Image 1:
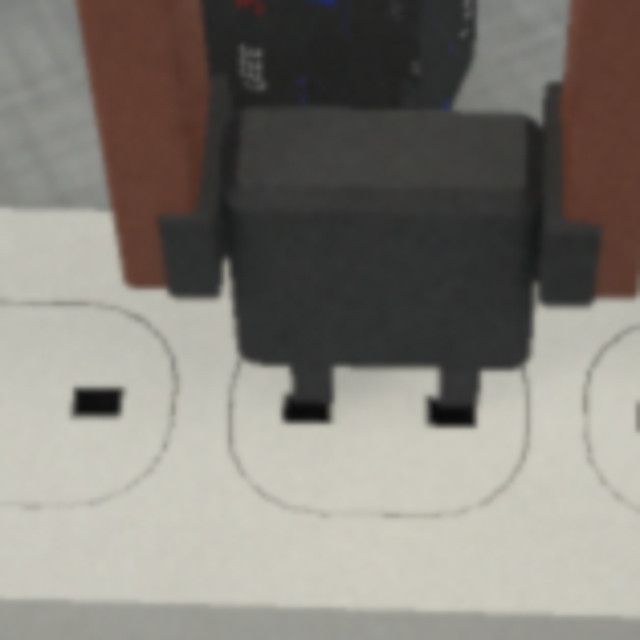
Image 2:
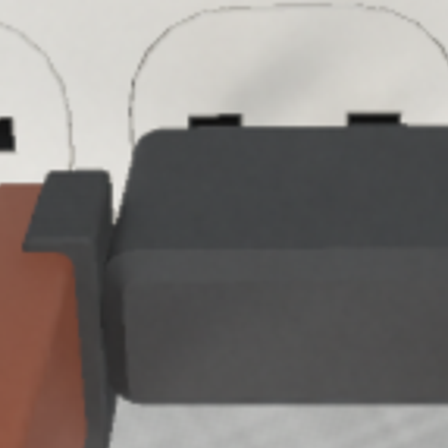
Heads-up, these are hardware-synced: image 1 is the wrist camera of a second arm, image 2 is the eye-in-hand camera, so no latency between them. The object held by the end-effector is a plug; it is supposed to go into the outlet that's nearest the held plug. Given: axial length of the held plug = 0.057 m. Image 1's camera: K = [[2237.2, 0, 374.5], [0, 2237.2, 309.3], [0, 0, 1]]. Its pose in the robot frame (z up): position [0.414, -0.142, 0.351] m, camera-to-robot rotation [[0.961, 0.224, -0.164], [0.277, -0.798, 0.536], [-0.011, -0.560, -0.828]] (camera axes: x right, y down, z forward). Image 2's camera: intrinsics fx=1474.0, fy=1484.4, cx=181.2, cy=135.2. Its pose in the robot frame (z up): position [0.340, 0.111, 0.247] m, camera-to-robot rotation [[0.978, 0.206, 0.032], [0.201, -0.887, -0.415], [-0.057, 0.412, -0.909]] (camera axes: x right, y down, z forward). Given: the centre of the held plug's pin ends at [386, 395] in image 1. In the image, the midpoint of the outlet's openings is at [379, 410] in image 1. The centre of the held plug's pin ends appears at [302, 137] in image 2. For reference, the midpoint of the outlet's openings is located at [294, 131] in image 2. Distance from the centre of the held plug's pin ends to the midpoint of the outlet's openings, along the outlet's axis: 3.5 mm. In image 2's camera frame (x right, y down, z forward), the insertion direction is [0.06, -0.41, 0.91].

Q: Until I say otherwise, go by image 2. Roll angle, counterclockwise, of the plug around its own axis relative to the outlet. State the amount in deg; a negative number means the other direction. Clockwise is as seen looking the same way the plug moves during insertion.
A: 0
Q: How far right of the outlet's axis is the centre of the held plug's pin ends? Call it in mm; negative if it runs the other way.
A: +1.1
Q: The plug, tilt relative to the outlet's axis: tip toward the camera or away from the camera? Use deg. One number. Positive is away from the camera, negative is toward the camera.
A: +3
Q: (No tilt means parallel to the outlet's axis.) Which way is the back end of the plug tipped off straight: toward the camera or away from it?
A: The back end is tipped toward the camera.
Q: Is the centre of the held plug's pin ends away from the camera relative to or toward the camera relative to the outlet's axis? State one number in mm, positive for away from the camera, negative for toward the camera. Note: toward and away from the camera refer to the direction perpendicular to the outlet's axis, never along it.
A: -0.6
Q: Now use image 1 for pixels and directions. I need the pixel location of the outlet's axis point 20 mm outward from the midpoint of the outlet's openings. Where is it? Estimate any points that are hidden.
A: [377, 338]
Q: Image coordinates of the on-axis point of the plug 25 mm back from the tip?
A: [384, 294]
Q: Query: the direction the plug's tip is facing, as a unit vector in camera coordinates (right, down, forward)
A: [0.01, 0.61, 0.80]
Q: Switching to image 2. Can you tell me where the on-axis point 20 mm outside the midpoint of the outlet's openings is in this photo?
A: [296, 196]
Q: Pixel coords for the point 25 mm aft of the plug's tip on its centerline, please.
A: [305, 212]
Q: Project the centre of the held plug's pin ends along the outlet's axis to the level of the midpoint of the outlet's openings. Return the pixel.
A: [301, 127]
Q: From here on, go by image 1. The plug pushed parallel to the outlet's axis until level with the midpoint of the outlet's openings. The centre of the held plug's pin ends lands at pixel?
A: [386, 407]
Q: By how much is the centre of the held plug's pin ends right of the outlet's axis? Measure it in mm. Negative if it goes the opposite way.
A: +1.1
